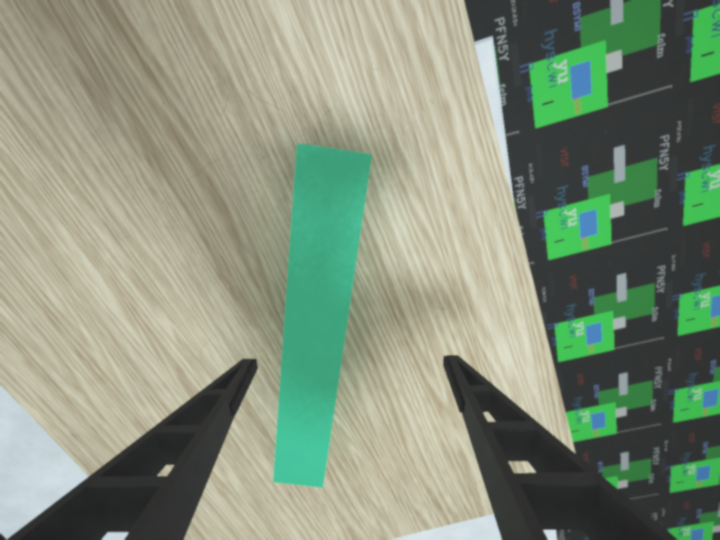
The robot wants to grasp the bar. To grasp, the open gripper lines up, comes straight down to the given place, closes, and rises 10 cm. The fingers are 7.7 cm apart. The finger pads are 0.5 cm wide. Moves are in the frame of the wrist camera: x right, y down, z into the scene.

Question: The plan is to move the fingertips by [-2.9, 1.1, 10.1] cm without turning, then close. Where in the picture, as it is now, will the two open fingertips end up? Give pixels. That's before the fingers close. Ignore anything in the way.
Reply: [261, 339] and [367, 337]

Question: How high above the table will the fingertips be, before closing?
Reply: 1.3 cm

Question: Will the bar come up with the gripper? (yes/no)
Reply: yes

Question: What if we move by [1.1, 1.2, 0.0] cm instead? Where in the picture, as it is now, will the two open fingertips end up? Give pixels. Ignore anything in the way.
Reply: [283, 392] and [469, 390]

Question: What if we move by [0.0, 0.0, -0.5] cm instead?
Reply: [253, 366] and [445, 363]

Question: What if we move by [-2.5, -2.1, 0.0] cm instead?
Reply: [197, 312] and [381, 308]

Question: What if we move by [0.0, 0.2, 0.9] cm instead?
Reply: [263, 362] and [437, 359]

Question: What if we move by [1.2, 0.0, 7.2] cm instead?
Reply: [311, 331] and [432, 329]

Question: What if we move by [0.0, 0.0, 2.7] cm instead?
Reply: [274, 348] and [429, 345]

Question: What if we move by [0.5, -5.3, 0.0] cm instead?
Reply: [269, 236] and [454, 232]

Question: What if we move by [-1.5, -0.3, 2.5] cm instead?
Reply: [242, 343] and [399, 340]
